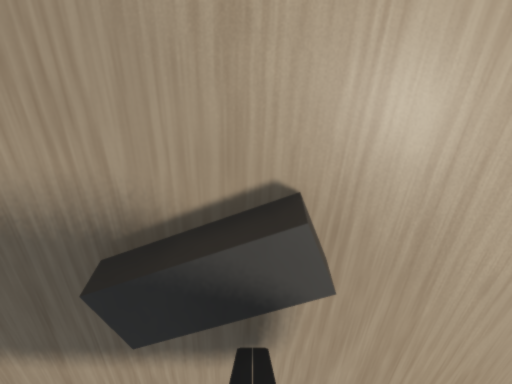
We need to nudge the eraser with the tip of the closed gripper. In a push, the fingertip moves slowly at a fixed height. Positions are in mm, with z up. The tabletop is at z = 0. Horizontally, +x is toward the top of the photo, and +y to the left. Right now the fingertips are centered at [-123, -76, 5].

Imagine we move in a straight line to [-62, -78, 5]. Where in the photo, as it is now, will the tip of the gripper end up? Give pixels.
[260, 200]

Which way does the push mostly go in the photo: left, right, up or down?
up

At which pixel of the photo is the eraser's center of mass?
[210, 276]

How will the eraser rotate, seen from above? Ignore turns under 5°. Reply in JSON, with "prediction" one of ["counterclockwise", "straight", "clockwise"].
{"prediction": "counterclockwise"}

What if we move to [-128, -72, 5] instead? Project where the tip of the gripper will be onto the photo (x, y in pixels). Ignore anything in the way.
[240, 360]
